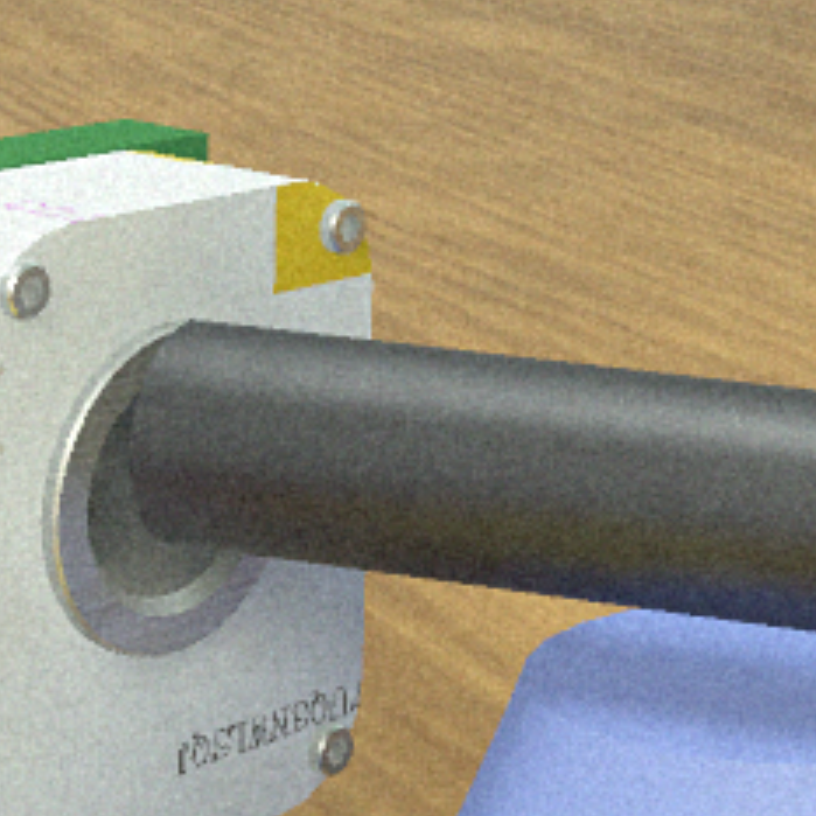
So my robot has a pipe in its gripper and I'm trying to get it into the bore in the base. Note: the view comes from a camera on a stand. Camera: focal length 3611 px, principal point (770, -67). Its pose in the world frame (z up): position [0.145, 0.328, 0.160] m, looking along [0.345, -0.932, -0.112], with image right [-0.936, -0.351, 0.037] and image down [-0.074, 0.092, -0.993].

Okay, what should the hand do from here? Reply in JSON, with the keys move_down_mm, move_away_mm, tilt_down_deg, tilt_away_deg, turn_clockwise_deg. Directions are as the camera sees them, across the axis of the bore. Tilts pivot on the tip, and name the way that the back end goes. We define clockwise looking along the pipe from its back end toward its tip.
{"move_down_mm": 5.6, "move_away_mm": 4.8, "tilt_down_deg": 6, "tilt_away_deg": -15, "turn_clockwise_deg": 0}

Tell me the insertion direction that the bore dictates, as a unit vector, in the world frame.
[0.97, -0.26, 0.00]

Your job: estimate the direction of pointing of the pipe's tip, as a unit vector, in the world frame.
[1.00, 0.01, -0.01]

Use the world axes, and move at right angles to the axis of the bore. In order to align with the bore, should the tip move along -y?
yes

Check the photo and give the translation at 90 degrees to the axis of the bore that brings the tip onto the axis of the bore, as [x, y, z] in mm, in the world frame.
[-0.7, -2.5, -7.0]

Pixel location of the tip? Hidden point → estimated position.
(186, 431)

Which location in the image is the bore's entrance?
(180, 490)

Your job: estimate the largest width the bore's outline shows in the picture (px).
226

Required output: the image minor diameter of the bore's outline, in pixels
151

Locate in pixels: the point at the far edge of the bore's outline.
(252, 507)

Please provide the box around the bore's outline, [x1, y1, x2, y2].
[99, 379, 257, 600]

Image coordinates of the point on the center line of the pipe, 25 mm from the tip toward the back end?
(418, 460)

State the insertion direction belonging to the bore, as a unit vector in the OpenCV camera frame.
[-0.81, -0.10, 0.58]

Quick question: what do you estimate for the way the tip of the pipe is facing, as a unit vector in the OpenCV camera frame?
[-0.94, -0.06, 0.33]

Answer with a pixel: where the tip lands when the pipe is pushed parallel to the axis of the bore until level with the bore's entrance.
(163, 425)

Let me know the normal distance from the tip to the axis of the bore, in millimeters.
7
